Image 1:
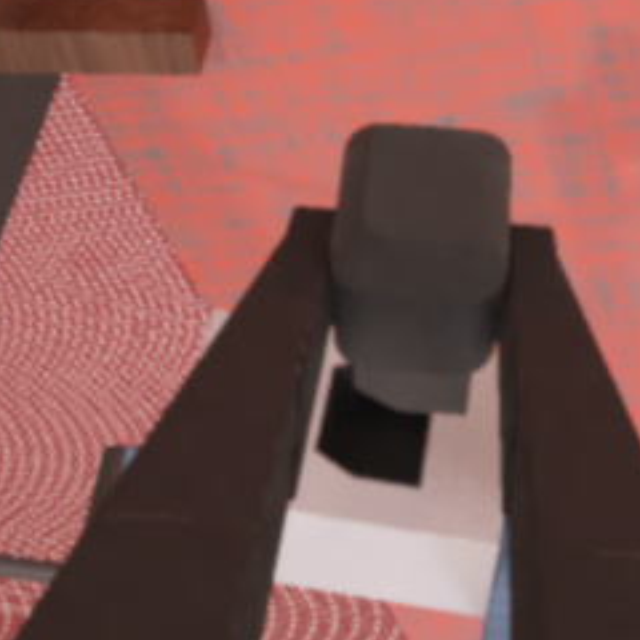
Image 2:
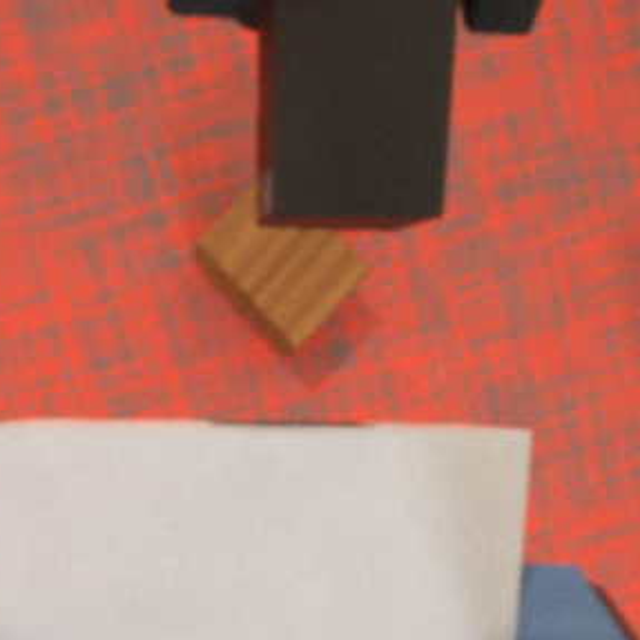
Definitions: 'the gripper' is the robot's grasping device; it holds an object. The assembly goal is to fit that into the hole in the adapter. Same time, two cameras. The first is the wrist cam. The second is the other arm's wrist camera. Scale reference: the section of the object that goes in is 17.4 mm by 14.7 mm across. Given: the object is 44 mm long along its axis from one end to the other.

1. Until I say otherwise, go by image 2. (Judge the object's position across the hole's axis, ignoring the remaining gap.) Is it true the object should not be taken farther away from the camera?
Yes
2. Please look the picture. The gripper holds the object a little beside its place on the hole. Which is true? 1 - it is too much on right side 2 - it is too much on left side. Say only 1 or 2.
1
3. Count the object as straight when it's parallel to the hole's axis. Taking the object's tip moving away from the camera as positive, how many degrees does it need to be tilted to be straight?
-5°
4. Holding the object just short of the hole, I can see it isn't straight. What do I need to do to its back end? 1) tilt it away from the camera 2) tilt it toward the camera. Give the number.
1
